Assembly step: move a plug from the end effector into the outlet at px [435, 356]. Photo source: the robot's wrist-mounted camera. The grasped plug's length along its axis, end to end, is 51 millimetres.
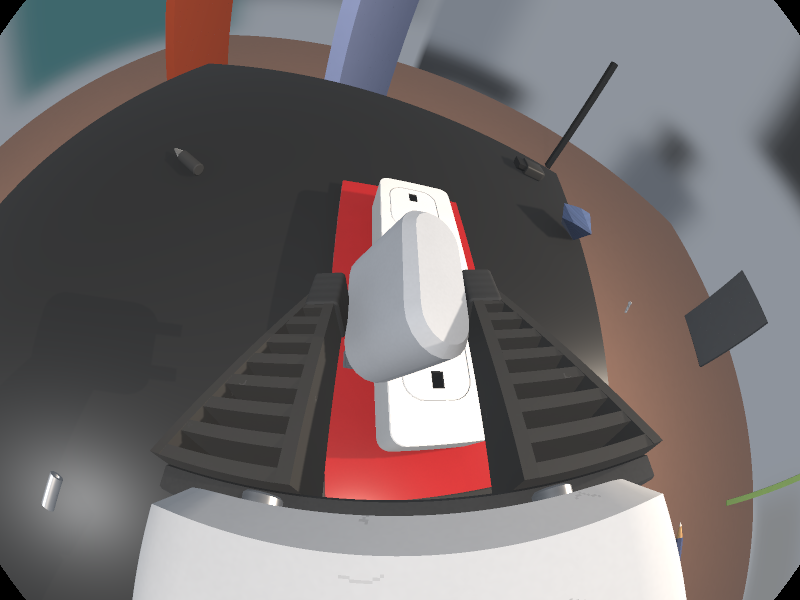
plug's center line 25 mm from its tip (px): (385, 308)
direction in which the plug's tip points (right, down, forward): [-0.60, 0.39, 0.70]
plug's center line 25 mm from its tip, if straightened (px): (360, 297)
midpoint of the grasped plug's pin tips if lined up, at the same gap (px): (447, 344)
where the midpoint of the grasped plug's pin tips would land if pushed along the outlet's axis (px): (344, 347)
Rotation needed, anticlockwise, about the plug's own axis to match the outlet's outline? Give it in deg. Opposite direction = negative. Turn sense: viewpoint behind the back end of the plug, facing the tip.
1
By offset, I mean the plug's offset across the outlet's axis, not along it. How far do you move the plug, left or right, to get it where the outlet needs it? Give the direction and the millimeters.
41.3 mm right
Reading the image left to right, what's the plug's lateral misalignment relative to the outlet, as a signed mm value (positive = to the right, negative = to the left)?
-41.3 mm
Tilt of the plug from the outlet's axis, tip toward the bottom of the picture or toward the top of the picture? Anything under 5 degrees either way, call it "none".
none
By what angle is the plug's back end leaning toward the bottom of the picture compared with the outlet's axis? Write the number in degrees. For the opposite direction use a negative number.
3
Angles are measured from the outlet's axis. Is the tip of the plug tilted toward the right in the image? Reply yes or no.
no
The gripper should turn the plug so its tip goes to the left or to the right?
So the tip goes to the right.
